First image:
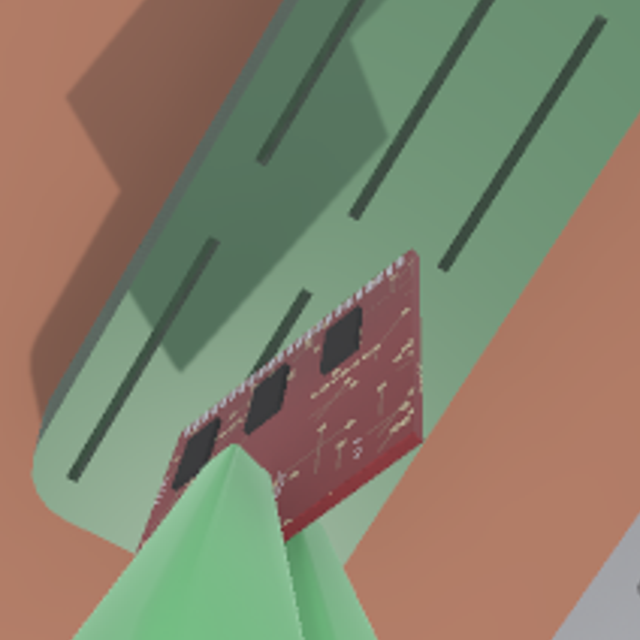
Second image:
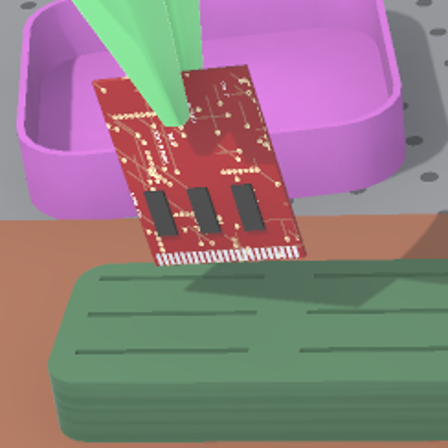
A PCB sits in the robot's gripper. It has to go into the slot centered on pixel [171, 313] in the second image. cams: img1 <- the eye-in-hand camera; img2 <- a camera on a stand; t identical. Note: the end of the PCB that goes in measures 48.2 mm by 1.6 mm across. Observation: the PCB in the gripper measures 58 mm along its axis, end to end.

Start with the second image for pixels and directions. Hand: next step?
Tilt the PCB's rear end 10 degrees to the right and 9 degrees nearer to the camera, pivoting on its leading end. Roll it 16 degrees anticlockwise, as seen from its rear end. Move the PCB 18.4 mm to the left and 3.1 mm further from the camera. Then slide it straight in.
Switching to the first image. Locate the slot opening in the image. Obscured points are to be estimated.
[233, 410]
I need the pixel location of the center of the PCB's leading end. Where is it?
[295, 346]
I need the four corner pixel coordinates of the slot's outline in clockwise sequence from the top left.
[302, 287], [313, 294], [168, 528], [157, 523]
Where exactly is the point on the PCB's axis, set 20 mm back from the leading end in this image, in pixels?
[282, 405]
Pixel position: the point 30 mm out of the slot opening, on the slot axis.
[247, 482]
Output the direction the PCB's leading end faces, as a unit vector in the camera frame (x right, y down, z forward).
[0.10, -0.36, 0.93]
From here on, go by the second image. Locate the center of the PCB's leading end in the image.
[230, 261]
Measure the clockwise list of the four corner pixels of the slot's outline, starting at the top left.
[88, 312], [257, 310], [256, 314], [87, 316]
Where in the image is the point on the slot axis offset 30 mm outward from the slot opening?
[158, 225]
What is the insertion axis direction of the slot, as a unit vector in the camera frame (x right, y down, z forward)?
[0.08, 0.82, 0.57]
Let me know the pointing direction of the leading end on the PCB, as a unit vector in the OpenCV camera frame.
[0.26, 0.86, 0.43]
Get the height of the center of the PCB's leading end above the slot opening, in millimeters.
16.9
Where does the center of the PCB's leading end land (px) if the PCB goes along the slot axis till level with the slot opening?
[237, 310]
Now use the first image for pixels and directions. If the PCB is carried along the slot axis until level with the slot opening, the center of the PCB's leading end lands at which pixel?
[283, 316]
